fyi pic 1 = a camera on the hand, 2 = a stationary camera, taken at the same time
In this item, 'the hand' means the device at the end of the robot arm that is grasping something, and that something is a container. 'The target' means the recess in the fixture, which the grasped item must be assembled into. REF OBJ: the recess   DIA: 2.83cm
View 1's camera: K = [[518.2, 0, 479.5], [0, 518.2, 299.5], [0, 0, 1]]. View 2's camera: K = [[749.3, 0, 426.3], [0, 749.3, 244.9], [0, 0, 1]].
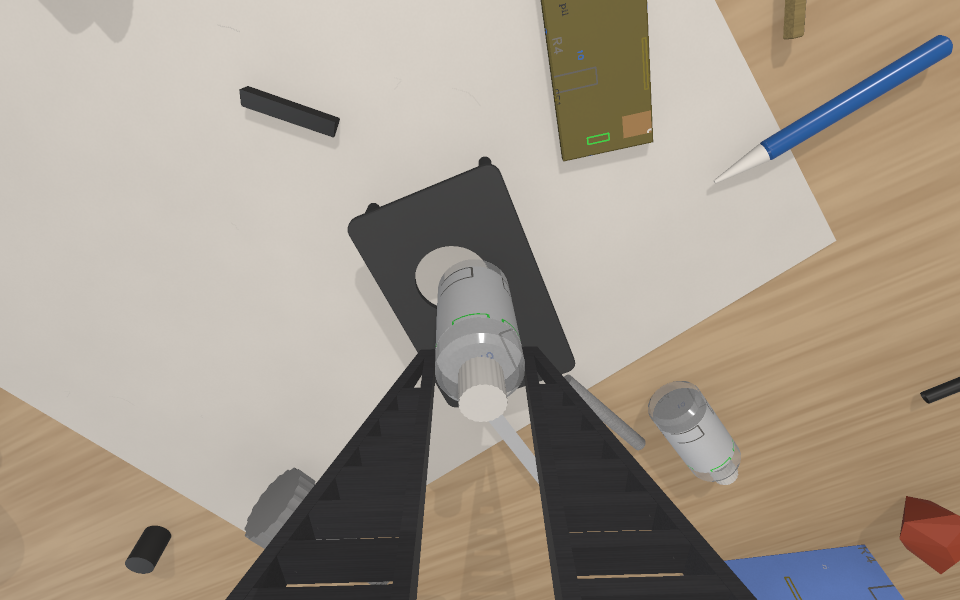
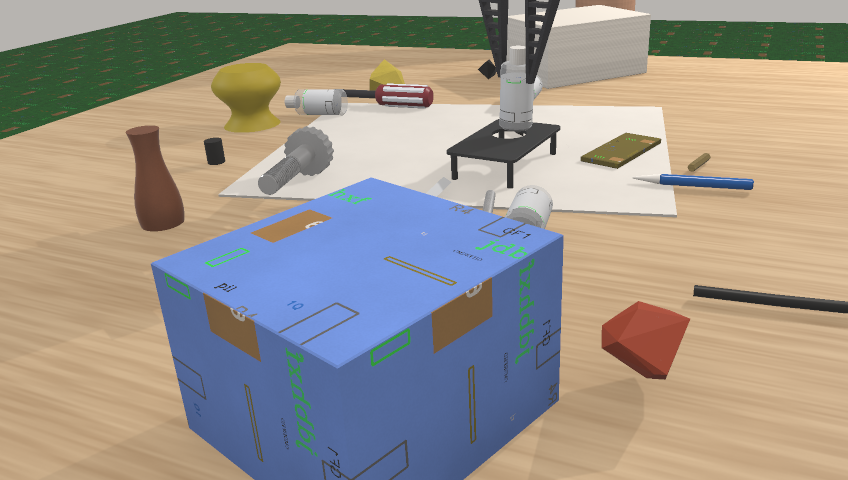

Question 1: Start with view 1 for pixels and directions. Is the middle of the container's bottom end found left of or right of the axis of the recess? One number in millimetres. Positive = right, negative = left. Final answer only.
+7.7
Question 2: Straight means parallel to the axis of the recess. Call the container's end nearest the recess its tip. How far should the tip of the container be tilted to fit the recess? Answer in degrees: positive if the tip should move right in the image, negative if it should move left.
+2°
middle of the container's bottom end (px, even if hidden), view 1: (473, 288)
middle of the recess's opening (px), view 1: (452, 280)
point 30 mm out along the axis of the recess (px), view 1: (449, 324)
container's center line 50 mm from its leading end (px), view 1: (480, 373)
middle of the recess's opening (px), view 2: (509, 133)
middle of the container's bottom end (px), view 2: (515, 127)
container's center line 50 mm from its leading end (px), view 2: (517, 64)
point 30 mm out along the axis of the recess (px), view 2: (508, 96)
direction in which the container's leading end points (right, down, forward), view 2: [0.02, 0.89, 0.45]
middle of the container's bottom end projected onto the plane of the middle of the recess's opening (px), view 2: (515, 135)
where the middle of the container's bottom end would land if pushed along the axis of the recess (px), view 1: (473, 280)
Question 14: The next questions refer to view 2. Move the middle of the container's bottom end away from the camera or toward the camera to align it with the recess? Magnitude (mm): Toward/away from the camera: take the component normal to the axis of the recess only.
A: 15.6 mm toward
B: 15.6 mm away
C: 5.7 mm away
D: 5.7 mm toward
C
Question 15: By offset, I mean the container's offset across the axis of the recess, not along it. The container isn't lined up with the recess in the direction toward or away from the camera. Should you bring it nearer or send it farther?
Farther
